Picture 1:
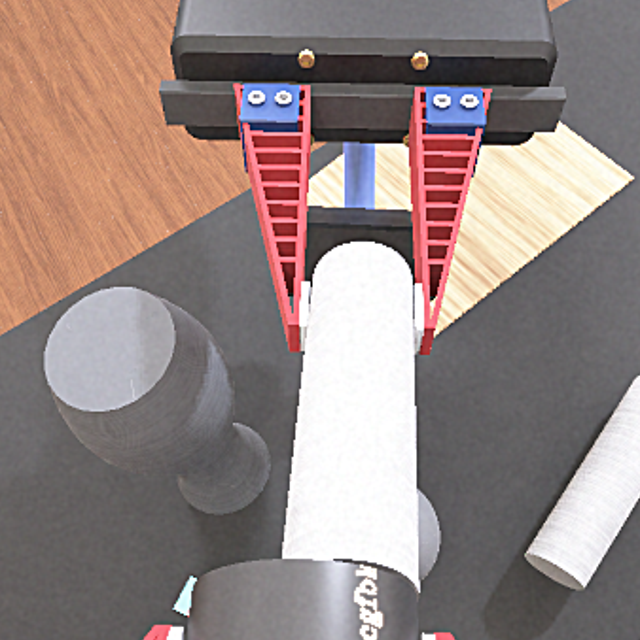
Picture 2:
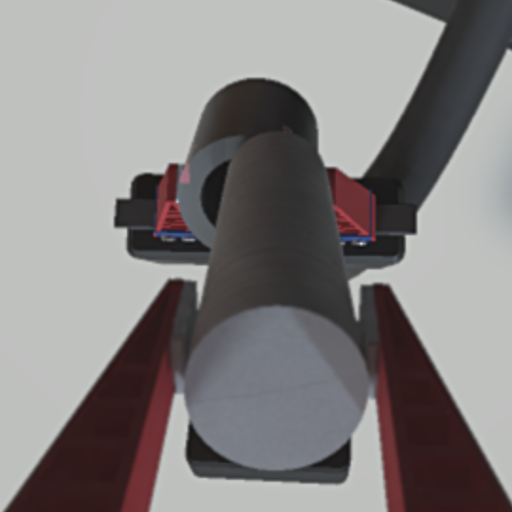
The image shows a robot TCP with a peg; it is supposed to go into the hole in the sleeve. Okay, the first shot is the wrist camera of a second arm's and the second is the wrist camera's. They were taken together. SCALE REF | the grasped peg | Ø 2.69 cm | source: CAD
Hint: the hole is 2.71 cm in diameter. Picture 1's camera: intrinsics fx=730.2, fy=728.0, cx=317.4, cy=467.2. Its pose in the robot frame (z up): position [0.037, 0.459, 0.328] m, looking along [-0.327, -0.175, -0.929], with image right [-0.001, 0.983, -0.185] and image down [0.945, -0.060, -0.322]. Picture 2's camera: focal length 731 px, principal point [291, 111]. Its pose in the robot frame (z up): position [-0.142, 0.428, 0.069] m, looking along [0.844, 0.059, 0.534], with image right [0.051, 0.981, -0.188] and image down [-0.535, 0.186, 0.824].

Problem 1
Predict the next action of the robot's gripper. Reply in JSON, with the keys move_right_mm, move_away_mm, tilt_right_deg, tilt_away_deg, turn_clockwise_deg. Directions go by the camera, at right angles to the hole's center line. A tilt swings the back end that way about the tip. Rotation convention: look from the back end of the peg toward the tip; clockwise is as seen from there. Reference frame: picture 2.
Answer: {"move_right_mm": -7.1, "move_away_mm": 9.4, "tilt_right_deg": -1, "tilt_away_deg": 11, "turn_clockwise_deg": 0}
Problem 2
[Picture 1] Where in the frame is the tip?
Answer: [348, 595]
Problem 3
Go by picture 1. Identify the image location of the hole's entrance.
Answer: [304, 597]
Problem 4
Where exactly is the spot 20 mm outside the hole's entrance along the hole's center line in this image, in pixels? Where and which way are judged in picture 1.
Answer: [308, 496]
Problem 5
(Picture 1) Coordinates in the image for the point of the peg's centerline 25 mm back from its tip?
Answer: [352, 490]
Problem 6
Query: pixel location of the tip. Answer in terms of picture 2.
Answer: [277, 179]
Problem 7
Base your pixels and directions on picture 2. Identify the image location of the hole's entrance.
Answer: [248, 199]
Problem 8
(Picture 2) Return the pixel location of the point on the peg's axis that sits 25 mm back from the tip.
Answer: [277, 213]
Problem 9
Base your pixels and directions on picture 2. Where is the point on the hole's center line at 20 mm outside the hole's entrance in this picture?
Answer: [242, 240]
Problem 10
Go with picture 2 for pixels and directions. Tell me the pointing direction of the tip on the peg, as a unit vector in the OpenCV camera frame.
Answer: [-0.02, -0.24, 0.97]
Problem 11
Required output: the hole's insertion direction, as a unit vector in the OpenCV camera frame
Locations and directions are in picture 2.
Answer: [0.02, -0.41, 0.91]
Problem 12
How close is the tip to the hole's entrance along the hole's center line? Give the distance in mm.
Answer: 3 mm
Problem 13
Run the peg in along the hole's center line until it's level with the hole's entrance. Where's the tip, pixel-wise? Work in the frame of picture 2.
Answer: [277, 173]
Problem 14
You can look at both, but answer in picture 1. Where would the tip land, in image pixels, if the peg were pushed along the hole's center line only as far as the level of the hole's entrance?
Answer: [348, 612]
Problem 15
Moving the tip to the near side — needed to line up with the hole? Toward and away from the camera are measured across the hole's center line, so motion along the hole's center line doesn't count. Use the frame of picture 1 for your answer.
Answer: yes
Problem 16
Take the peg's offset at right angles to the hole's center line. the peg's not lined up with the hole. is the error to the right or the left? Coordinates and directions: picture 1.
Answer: to the right
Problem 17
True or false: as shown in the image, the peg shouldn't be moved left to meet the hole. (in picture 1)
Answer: False
